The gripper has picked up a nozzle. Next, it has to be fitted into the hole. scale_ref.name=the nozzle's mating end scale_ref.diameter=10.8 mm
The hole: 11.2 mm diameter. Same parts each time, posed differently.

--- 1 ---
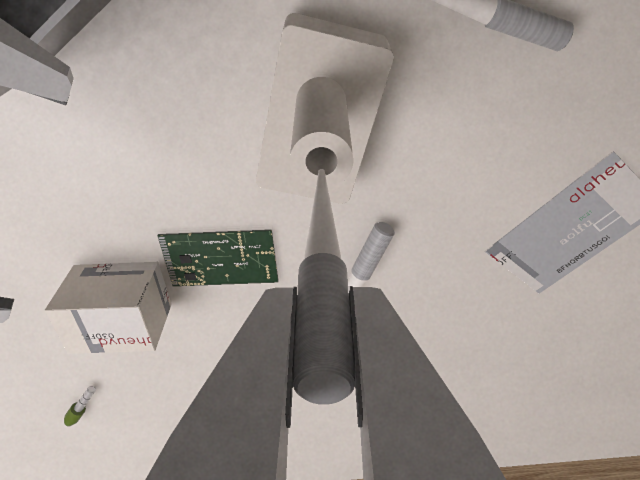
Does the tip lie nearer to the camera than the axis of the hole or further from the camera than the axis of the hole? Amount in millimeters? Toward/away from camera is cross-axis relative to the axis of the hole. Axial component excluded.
Further, 2 mm

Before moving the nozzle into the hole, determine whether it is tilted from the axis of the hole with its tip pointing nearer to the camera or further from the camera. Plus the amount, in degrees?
Nearer, 1°

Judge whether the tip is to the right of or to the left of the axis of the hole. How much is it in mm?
0 mm
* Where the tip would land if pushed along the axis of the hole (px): (321, 167)

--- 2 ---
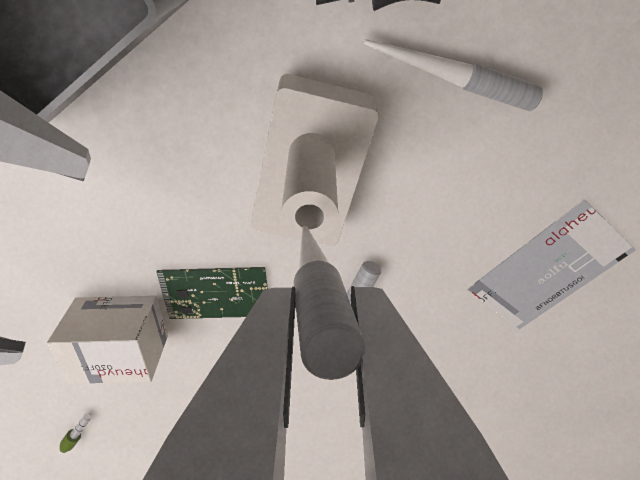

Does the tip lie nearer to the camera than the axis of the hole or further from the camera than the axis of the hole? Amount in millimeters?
Nearer, 1 mm

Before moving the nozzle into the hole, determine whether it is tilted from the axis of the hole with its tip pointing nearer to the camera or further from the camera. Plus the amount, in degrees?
Further, 17°

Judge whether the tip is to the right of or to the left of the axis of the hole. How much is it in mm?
Left, 2 mm
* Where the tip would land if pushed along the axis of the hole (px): (305, 214)

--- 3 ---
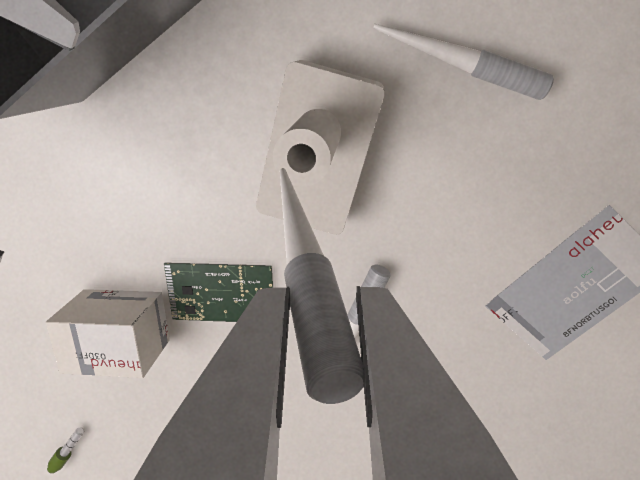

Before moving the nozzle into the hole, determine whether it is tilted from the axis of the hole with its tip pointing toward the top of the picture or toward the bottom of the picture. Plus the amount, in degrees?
Up, 16°

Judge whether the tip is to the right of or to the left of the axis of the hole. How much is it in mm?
Left, 4 mm
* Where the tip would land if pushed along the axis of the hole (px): (291, 158)

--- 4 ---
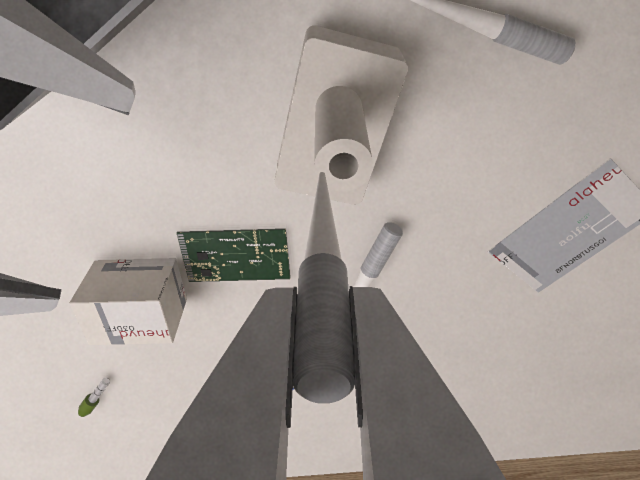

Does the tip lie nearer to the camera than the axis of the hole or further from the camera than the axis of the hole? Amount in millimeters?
Nearer, 5 mm

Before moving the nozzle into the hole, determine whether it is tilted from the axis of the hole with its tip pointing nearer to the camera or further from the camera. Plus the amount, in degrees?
0°

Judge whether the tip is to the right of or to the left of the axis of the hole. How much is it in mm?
Left, 8 mm
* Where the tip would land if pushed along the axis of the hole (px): (321, 155)

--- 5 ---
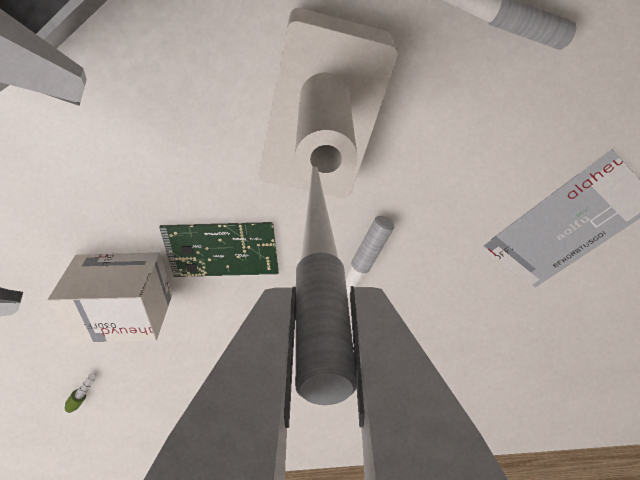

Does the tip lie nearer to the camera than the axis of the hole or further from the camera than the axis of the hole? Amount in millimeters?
Further, 1 mm

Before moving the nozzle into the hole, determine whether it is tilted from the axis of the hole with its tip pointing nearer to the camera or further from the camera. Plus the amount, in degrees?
Nearer, 1°

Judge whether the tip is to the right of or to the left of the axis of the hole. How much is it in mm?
Left, 4 mm
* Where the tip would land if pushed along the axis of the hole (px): (314, 161)

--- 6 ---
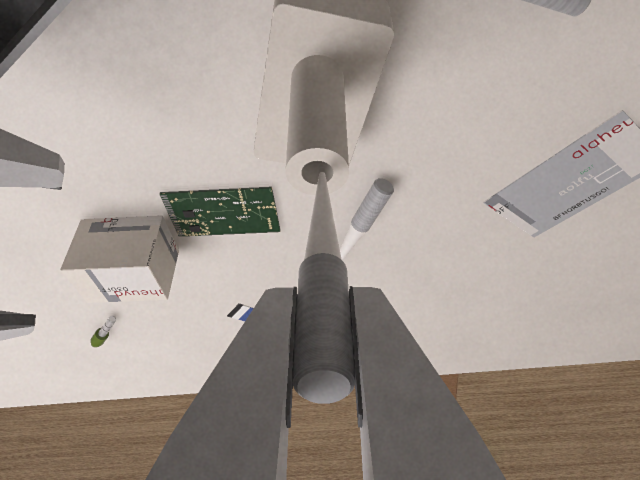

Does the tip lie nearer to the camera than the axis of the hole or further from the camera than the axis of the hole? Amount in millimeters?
0 mm

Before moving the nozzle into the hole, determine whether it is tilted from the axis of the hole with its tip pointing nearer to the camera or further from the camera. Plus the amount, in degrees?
Further, 15°

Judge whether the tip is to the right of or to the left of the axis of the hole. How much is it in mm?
Right, 2 mm
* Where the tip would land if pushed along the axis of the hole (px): (322, 172)

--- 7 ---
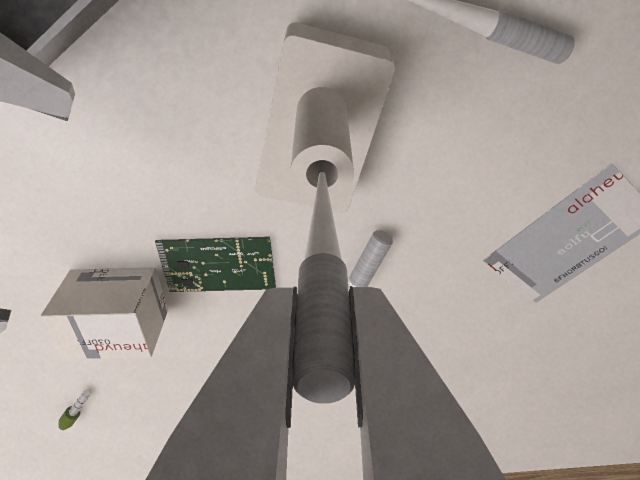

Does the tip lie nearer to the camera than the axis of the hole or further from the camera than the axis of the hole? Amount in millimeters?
0 mm

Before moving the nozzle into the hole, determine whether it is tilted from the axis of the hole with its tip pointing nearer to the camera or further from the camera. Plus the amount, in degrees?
0°

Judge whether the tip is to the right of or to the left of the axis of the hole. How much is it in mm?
0 mm
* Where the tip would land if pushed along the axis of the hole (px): (322, 174)
